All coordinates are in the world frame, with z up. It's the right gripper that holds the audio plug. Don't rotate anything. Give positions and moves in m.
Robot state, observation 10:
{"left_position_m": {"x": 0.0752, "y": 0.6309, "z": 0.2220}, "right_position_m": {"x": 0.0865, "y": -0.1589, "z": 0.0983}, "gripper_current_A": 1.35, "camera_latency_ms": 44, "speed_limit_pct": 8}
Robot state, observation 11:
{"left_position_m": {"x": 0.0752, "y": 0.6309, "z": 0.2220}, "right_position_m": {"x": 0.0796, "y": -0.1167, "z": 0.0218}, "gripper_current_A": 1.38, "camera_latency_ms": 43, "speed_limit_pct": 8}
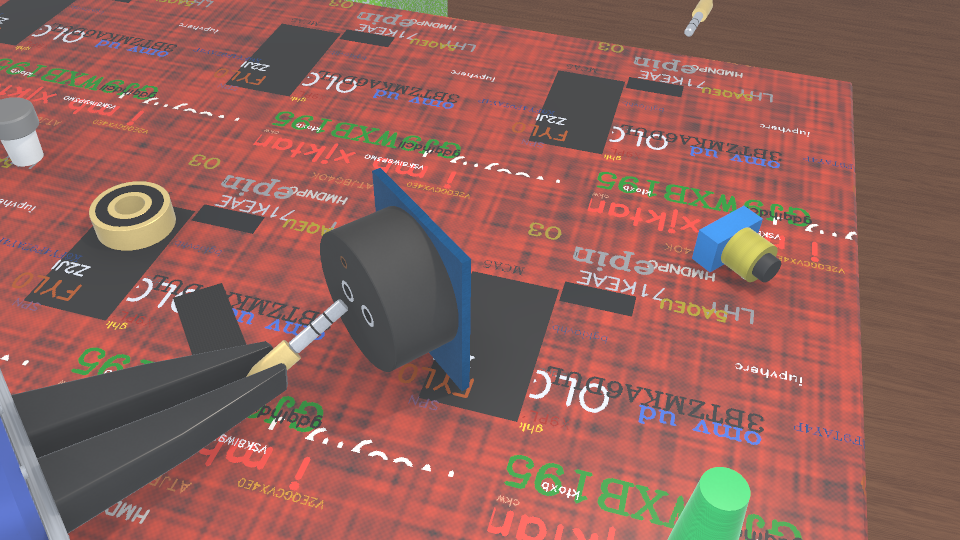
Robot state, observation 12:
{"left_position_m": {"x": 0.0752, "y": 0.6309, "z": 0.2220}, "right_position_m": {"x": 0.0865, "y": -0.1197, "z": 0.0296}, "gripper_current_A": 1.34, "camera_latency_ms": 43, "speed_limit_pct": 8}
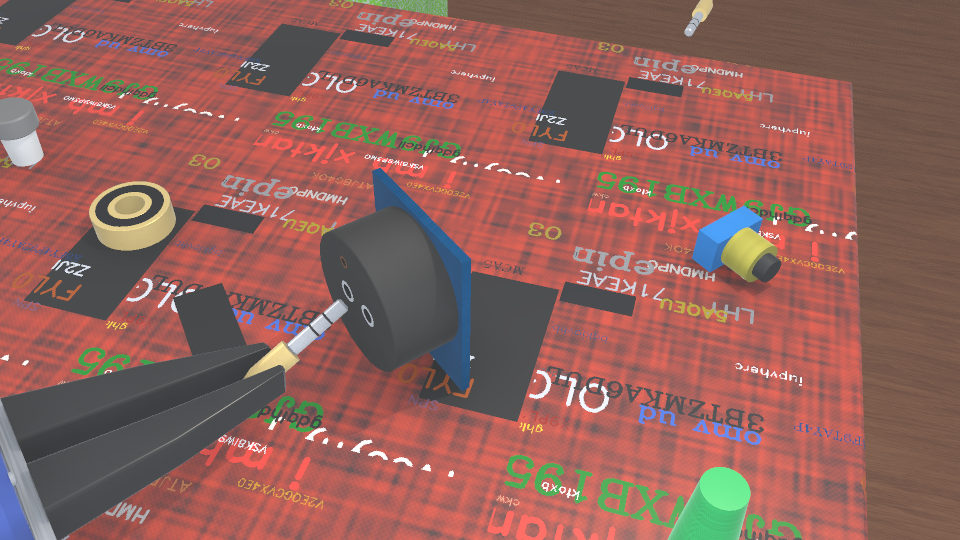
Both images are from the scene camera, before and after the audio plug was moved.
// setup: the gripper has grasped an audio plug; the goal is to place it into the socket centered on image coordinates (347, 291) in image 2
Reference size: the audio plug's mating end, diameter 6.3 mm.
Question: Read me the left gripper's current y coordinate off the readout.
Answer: 0.6309 m

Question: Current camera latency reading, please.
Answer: 43 ms

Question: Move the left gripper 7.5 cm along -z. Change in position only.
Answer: {"x": 0.0000, "y": 0.0000, "z": -0.0750}
